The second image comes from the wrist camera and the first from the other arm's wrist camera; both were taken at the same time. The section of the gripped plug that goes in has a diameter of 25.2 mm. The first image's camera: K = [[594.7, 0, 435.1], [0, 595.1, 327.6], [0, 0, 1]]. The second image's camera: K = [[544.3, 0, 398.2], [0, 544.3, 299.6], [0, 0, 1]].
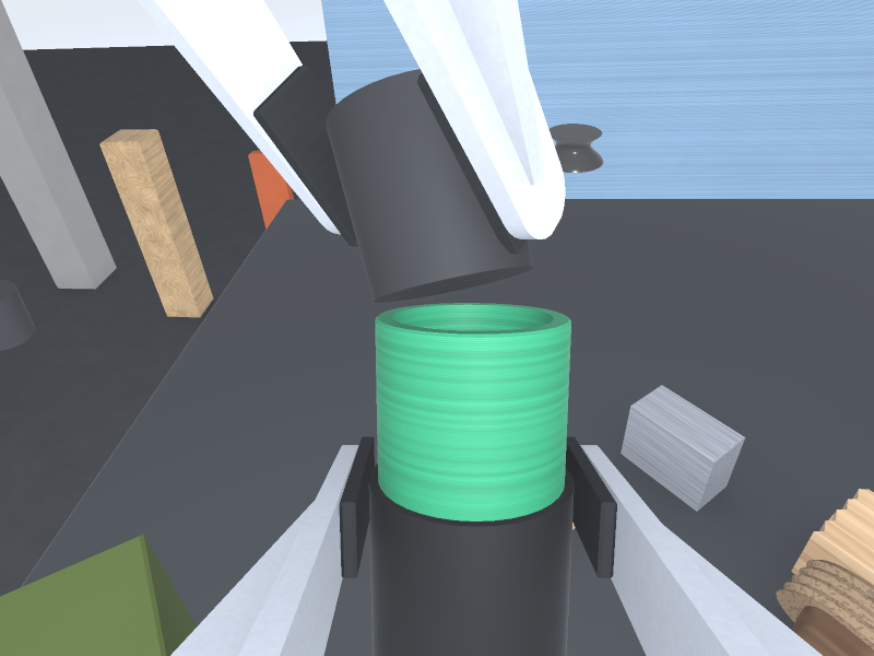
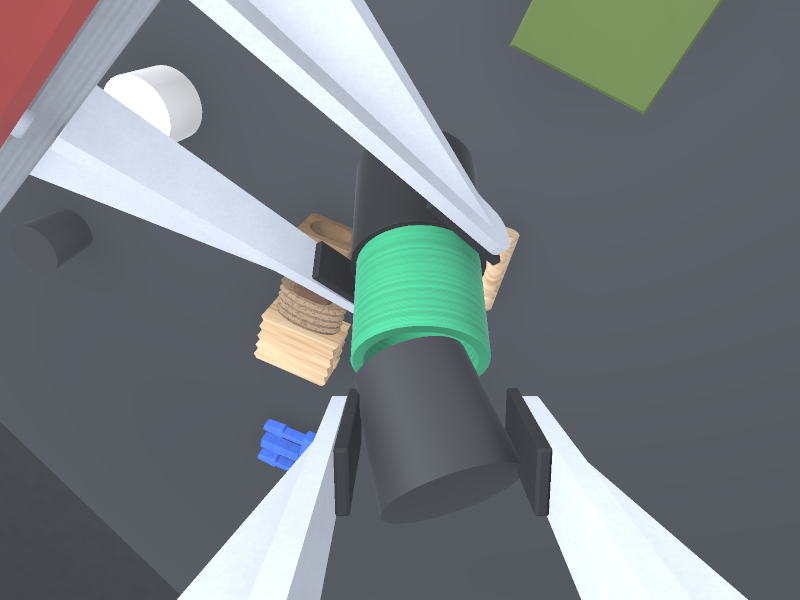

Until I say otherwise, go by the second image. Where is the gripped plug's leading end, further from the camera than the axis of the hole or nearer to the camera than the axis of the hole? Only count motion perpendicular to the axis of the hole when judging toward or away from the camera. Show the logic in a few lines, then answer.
The second image: leading end at x=410, y=369, hole at x=420, y=363
The first image: leading end at x=453, y=285, hole at x=472, y=316
Let g be the gap along the axis, d the offset away from the second image's camera, and s the offset to the right in the second image
s ≈ -2.2 mm
In the second image it looks 1.2 mm out along the axis: 0.87 g + 0.49 d = 1.2
In the first image it looks -2.8 mm across the axis (right is positive): 0.59 d - 0.81 s = -2.8
Solving: g = 5.8 mm, d = -7.8 mm
Answer: nearer
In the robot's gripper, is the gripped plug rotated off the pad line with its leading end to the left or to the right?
left
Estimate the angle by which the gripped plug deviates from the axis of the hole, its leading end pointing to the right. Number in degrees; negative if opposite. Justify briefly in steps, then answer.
Leading end at x=410, y=369
20 mm back along its center line: x=442, y=462
If it were straight, that would be at x=411, y=466
The difference has a component of 30.9 px to the right
At about 5.49 px/mm, that's 30.9 / 5.49 = 5.6 mm
Its tail end leans asin(5.6 / 20) = 16° that way, so its leading end points to the left
Answer: -16
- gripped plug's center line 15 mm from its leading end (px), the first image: x=432, y=184
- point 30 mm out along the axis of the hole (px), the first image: x=474, y=118
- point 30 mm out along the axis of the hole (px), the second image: x=423, y=502
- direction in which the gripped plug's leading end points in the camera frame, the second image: [-0.28, -0.78, 0.56]
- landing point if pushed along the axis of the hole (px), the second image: x=410, y=344
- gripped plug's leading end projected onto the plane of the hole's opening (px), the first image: x=453, y=324
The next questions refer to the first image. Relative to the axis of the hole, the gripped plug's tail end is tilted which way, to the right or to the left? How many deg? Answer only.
12 degrees left
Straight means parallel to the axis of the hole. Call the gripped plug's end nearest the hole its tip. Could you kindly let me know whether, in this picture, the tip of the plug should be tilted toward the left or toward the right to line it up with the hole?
The tip should be tilted toward the left.
